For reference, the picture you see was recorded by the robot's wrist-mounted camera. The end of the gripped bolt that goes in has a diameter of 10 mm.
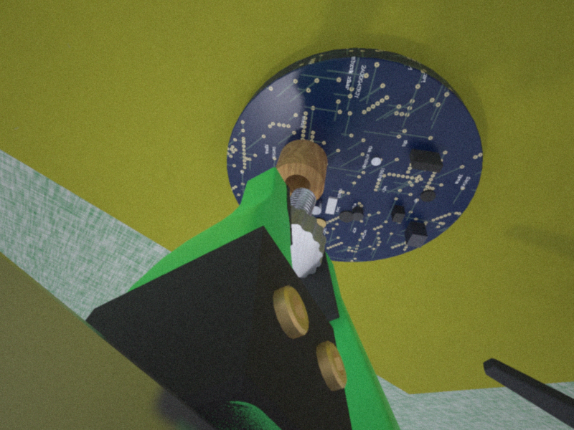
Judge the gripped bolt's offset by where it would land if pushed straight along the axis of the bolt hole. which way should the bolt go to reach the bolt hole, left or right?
left
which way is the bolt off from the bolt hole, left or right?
right
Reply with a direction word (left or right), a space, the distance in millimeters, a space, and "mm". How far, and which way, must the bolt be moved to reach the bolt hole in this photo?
left 3 mm
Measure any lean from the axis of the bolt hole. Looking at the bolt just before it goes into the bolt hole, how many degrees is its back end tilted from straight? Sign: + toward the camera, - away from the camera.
+7.3°
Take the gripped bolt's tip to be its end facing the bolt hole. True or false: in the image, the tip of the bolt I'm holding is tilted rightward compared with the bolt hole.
True
